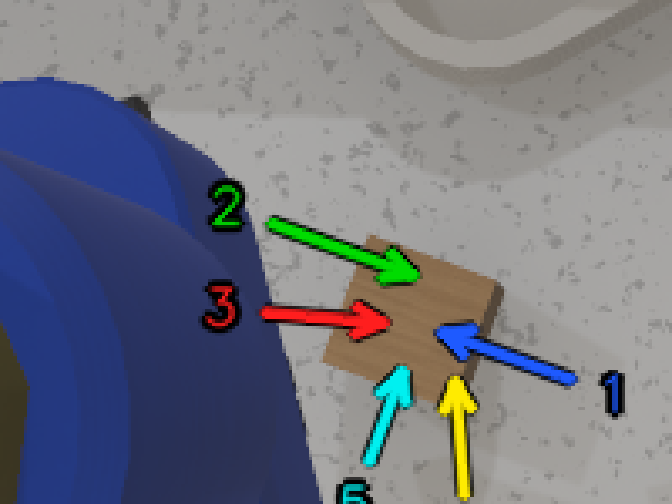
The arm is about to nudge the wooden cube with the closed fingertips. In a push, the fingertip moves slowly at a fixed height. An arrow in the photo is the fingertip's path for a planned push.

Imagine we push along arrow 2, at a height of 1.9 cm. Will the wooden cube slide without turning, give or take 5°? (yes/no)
no

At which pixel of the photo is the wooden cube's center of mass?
[418, 324]
